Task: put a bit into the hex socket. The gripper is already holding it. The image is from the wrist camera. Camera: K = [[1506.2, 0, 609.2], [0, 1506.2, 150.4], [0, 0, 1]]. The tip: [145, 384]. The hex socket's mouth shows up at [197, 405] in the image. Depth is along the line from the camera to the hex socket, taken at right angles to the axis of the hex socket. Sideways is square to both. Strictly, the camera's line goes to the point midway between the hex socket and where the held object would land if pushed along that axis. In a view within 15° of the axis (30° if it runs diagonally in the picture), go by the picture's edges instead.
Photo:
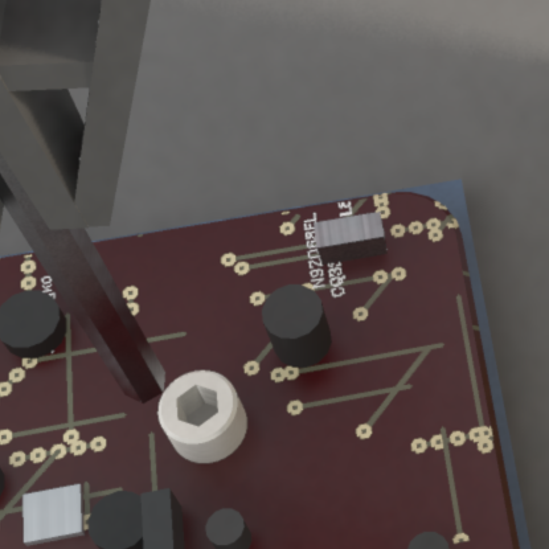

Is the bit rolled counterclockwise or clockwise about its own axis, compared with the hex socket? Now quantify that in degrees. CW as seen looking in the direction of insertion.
clockwise, 8 deg

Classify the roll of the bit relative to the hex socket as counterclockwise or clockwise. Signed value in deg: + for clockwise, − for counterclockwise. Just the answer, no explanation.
8

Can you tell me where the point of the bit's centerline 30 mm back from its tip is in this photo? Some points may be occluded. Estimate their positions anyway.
[66, 251]

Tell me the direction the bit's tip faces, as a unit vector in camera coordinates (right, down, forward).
[-0.03, 0.52, 0.85]

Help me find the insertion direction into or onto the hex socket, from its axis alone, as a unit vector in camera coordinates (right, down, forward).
[-0.03, 0.52, 0.85]

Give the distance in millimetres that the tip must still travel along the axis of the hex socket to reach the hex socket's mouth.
10 mm

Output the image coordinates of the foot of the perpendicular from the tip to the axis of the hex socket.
[177, 368]

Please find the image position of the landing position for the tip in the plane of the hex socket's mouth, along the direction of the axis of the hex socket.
[167, 420]
